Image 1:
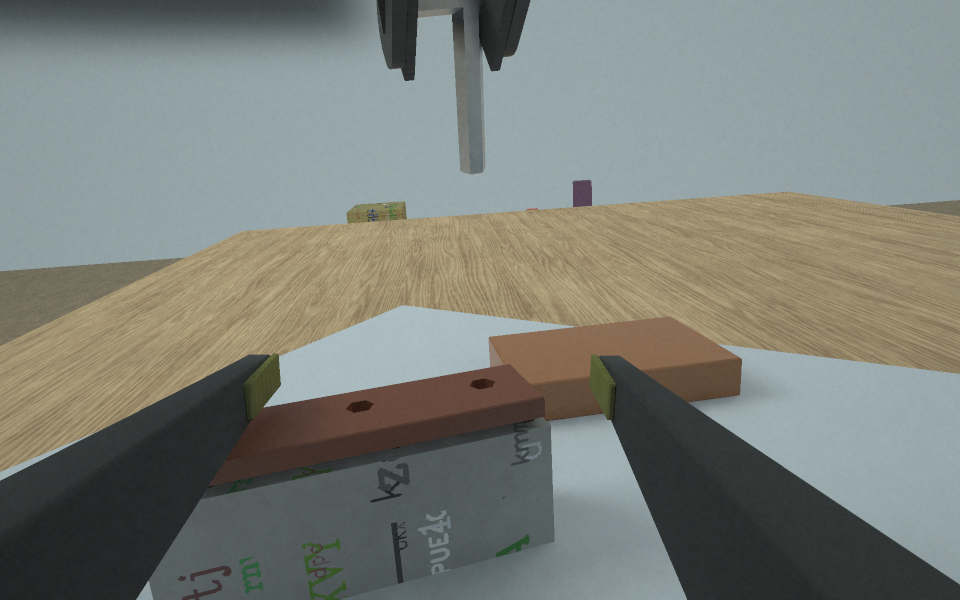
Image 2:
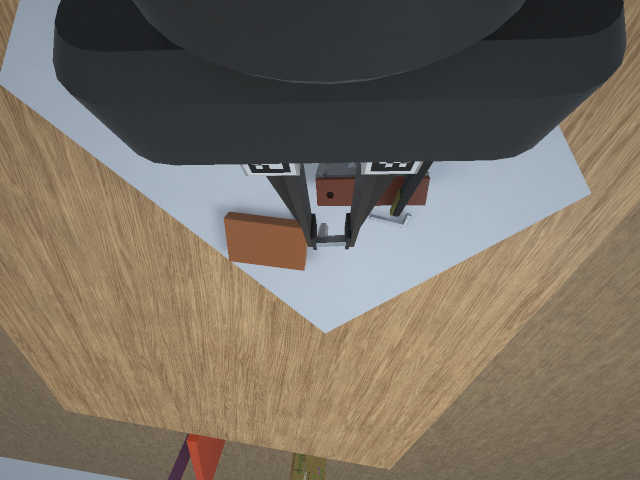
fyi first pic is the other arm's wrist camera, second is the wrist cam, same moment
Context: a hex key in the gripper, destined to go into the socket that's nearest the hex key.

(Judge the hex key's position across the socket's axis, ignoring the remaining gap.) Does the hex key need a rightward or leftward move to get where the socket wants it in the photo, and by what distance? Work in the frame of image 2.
Rightward, 1.1 mm
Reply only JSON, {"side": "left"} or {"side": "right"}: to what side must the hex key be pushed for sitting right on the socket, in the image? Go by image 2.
{"side": "right"}
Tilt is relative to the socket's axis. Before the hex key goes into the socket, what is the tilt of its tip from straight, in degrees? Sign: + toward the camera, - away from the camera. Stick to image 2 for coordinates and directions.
-18.9°
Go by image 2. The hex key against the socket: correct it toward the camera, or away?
away
